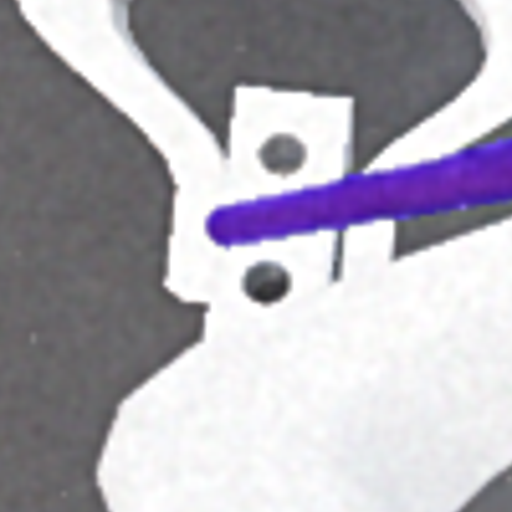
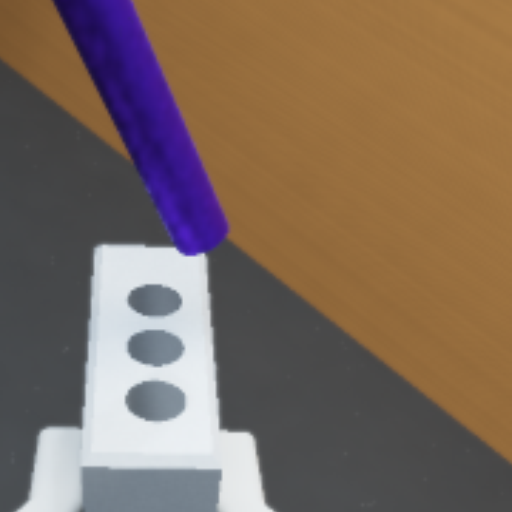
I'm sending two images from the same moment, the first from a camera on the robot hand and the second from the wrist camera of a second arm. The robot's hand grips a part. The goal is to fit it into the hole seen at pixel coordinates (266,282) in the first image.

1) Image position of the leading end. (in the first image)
[227, 226]

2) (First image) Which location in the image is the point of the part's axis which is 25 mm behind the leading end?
[309, 210]

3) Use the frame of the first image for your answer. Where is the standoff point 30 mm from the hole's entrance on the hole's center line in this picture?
[253, 260]

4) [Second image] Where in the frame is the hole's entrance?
[154, 300]

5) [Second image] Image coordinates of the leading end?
[202, 236]

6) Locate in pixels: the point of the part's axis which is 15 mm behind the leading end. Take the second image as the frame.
[145, 115]

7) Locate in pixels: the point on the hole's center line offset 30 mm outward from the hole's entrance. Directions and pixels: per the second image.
[162, 52]

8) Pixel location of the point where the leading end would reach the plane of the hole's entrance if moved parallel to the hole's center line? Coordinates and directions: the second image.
[195, 330]

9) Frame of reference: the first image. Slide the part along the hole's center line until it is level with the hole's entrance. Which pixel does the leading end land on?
[234, 238]

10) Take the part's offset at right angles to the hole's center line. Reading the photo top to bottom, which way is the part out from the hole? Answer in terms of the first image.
Toward the top

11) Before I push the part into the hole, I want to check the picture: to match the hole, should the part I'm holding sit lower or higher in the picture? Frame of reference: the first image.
lower

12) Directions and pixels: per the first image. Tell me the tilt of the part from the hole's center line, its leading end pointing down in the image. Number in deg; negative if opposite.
-0.6

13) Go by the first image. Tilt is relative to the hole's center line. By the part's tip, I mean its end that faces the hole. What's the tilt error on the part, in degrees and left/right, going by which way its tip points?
26.6° left

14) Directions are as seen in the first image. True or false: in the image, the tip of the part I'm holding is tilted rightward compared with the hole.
False
